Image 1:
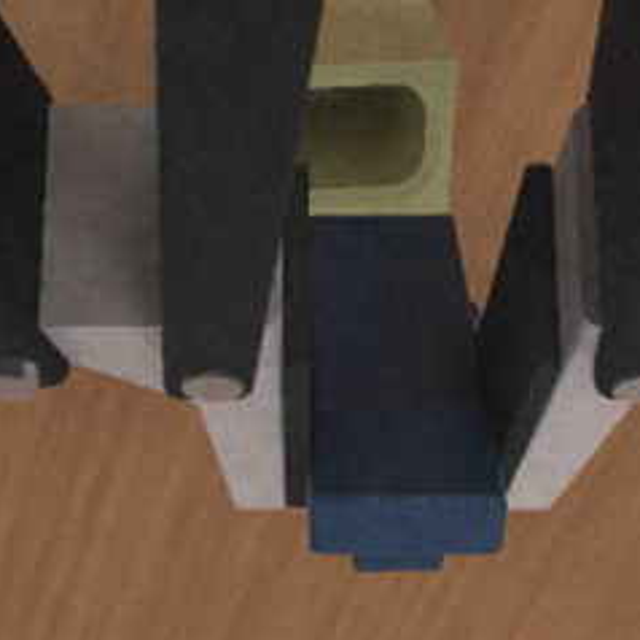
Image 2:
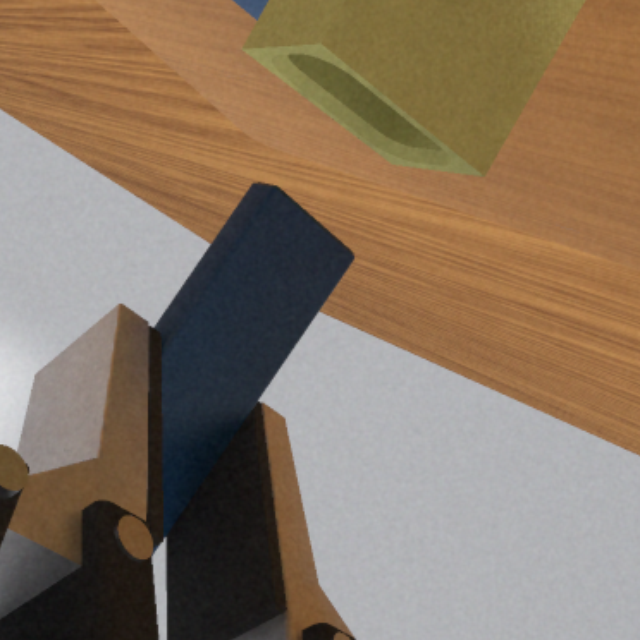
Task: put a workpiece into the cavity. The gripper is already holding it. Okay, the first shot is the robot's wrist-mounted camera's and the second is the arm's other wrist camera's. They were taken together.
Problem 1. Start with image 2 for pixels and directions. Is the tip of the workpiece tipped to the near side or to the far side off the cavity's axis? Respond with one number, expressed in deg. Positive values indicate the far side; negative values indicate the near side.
+4

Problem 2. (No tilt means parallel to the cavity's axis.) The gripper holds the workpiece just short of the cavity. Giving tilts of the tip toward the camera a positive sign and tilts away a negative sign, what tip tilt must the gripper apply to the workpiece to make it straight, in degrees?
+4°

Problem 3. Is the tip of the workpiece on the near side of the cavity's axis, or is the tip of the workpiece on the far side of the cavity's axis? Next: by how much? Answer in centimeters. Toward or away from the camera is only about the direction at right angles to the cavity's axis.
Far side, 0.7 cm

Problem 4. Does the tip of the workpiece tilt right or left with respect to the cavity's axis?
Right
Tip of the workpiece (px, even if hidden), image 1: [379, 238]
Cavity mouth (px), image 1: [332, 144]
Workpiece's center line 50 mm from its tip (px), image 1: [404, 497]
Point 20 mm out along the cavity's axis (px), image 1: [354, 220]
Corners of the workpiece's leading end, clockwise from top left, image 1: [311, 217], [450, 217], [446, 259], [311, 259]
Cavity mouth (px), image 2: [361, 112]
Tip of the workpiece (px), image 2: [306, 217]
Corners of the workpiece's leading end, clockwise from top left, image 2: [257, 181], [277, 185], [354, 253], [333, 247]
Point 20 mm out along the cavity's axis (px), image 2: [284, 247]
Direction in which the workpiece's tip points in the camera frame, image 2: [0.56, -0.83, 0.02]
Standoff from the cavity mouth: 1.4 cm
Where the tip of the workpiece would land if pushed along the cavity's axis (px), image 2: [358, 126]
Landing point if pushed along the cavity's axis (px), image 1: [363, 185]
